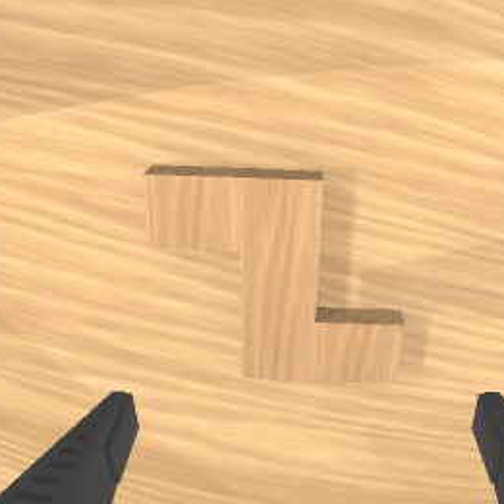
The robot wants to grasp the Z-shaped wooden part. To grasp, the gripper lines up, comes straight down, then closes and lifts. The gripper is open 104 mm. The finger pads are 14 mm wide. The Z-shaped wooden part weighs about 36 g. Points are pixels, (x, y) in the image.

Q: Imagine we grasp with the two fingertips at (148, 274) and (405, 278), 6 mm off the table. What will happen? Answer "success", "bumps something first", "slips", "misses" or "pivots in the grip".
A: success
